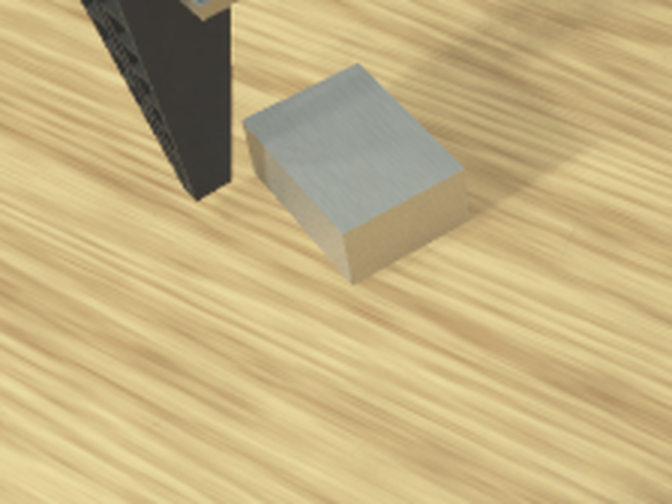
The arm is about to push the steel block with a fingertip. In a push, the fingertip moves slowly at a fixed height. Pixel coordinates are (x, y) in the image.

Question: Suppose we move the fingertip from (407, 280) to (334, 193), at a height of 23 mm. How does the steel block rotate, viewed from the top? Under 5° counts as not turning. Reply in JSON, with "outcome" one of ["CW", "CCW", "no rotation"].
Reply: {"outcome": "CW"}
